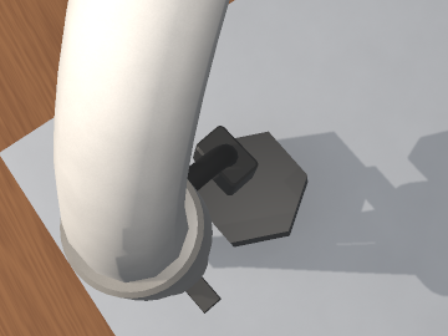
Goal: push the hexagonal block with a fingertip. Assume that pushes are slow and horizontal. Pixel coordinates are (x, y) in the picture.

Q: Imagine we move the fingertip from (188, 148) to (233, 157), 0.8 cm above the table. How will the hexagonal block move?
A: It slides, and turns clockwise by about 20° (seen from above).
